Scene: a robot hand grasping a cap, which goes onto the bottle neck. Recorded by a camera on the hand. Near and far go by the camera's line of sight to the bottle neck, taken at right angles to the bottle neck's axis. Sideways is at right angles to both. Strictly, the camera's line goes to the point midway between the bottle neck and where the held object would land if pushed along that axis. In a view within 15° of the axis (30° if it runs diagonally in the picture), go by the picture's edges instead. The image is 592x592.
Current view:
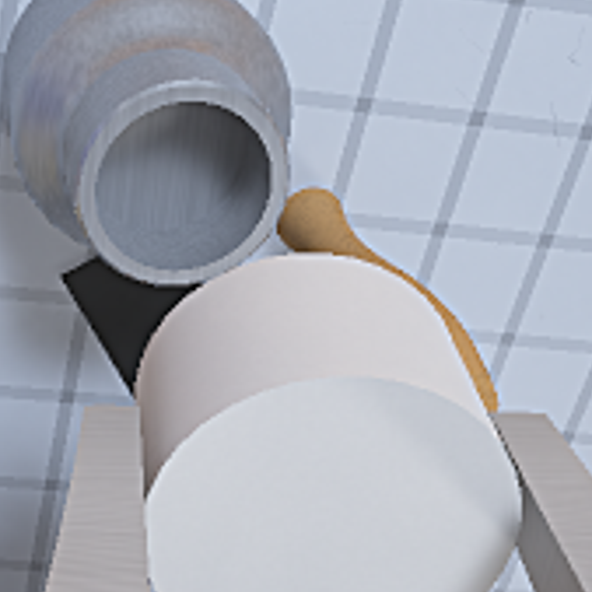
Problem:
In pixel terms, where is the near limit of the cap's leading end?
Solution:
(229, 269)
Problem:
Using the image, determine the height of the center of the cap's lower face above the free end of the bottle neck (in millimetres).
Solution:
60.1 mm
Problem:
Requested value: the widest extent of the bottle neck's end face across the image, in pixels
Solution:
214 px
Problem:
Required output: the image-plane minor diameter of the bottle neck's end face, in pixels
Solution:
191 px
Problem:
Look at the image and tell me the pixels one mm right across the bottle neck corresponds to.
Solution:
6.0
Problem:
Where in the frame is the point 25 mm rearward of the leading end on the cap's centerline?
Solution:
(323, 517)
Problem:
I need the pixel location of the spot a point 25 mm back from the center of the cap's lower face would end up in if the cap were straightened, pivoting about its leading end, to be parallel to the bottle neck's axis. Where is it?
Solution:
(353, 510)
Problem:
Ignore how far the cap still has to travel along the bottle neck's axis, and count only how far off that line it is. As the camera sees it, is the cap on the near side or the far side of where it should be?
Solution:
the far side
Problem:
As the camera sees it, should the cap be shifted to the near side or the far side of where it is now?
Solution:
the near side
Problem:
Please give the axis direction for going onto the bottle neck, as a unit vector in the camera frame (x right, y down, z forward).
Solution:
[-0.09, -0.52, 0.85]
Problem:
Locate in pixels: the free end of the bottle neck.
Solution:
(183, 189)
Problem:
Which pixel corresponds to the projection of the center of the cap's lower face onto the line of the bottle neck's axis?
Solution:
(272, 364)
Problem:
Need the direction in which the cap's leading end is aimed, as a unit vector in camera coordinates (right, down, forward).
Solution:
[0.04, -0.55, 0.84]
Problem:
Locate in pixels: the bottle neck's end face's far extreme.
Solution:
(225, 270)
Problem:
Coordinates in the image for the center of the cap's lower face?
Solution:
(293, 395)
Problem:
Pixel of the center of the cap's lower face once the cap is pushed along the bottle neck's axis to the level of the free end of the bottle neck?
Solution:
(200, 215)
